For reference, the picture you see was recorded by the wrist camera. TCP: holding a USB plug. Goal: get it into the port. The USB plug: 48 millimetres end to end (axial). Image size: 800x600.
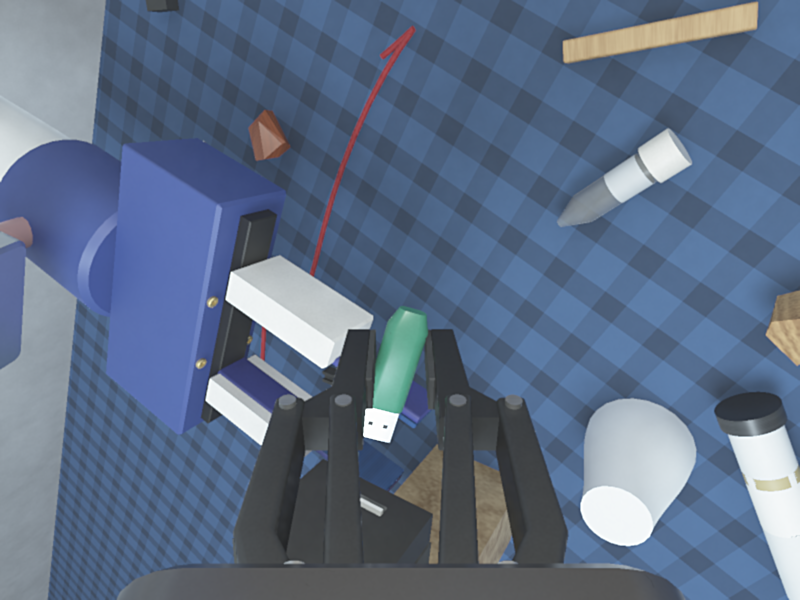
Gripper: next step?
Swing the USB plug's tail end 13° left and 8° toward the camera, pivoting on its tip. Turn it 31° clockwise, as seen from its tail end. Shift the USB plug 7.0 mm toward the camera. Then slide it straight in.

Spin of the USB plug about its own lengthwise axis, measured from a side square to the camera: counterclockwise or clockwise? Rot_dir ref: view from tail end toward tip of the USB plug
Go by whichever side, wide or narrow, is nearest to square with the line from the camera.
counterclockwise
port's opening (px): [369, 504]
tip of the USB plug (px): [373, 435]
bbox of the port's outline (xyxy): [351, 493, 387, 516]
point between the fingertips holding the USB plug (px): [400, 343]
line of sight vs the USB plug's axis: 60°
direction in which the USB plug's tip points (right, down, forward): [-0.28, 0.92, 0.27]
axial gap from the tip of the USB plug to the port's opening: 25.4 mm
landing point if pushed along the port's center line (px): [370, 490]
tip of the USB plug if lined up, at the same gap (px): [372, 448]
